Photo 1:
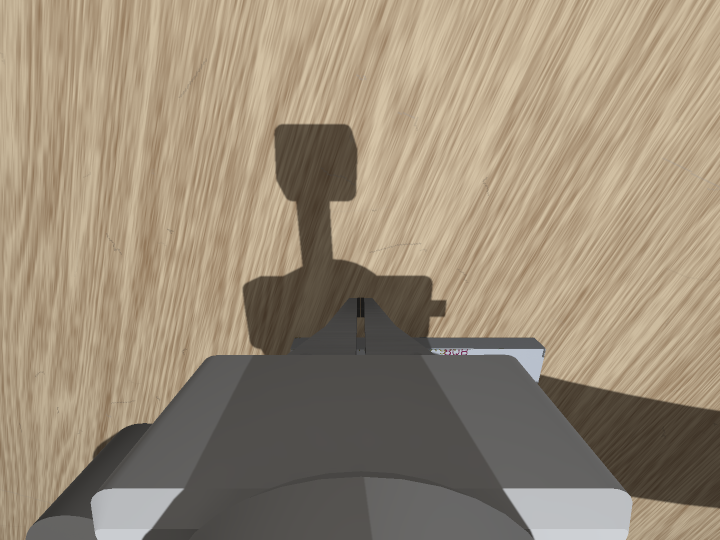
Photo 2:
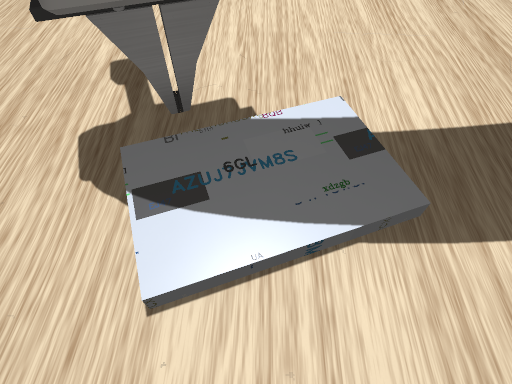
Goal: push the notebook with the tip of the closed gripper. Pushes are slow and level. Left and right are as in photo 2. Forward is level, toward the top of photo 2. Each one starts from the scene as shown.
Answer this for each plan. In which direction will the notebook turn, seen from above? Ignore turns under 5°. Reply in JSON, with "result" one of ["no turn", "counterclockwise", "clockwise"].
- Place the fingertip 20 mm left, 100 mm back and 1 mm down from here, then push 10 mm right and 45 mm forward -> {"result": "clockwise"}
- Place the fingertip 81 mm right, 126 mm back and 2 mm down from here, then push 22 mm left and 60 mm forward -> {"result": "no turn"}
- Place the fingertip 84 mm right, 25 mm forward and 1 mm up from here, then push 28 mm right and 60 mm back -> {"result": "clockwise"}
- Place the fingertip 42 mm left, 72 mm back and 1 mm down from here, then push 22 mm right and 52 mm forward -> {"result": "clockwise"}
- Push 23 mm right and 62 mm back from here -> {"result": "counterclockwise"}
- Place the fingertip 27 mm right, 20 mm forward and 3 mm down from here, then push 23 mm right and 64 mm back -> {"result": "no turn"}
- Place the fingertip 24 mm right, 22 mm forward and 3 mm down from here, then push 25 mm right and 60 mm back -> {"result": "no turn"}
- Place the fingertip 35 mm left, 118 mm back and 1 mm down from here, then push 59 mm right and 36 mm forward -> {"result": "no turn"}
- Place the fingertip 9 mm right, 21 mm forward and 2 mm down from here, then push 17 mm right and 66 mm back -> {"result": "counterclockwise"}
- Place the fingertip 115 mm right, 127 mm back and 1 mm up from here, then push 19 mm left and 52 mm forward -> {"result": "counterclockwise"}
